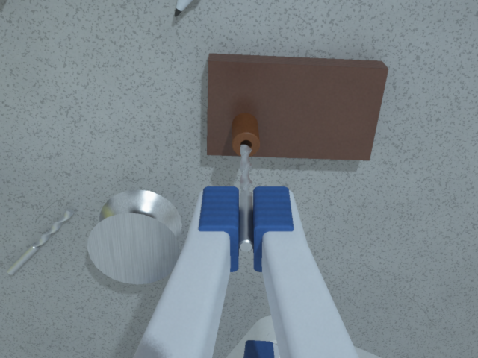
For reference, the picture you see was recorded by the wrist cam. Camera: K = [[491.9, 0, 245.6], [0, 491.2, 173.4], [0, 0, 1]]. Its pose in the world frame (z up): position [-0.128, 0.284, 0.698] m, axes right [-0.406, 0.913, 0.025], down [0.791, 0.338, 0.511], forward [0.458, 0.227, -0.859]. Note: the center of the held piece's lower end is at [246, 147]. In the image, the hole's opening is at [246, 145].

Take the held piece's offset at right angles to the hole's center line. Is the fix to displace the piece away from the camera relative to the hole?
Yes
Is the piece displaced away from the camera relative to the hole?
No
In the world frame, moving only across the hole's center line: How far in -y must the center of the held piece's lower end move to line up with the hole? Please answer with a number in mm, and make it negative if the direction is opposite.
-2.4
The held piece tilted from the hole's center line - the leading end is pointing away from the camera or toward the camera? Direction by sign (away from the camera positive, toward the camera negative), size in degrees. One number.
-2
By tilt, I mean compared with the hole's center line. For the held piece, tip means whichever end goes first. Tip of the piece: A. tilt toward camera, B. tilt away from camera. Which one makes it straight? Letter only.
B
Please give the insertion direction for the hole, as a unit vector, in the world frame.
[0.00, 0.00, -1.00]
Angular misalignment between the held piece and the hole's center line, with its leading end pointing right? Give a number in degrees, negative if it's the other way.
2
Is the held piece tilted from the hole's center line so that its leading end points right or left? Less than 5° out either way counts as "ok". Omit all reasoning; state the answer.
ok
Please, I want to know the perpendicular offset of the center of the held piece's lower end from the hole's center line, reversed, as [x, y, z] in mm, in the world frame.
[4.6, 2.4, 0.0]
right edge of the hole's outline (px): [251, 145]
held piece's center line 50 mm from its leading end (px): [246, 239]
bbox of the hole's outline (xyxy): [240, 140, 251, 150]
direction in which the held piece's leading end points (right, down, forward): [0.00, -0.54, 0.84]
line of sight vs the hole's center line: 27°
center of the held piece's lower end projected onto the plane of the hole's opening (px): [245, 133]
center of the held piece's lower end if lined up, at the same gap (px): [246, 160]
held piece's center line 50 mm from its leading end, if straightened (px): [250, 234]
